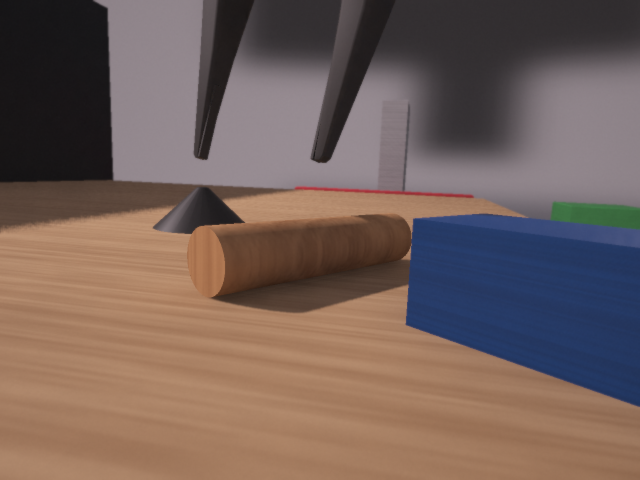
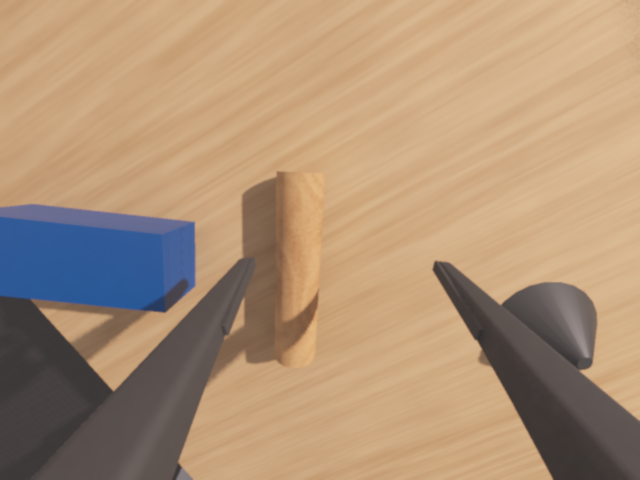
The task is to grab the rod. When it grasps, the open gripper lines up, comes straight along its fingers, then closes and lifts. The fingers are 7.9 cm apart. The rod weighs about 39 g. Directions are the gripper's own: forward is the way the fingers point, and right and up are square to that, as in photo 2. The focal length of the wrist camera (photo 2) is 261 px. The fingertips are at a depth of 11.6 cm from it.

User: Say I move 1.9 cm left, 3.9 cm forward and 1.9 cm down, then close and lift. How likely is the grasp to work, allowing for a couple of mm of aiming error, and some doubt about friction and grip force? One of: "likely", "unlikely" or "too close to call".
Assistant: likely
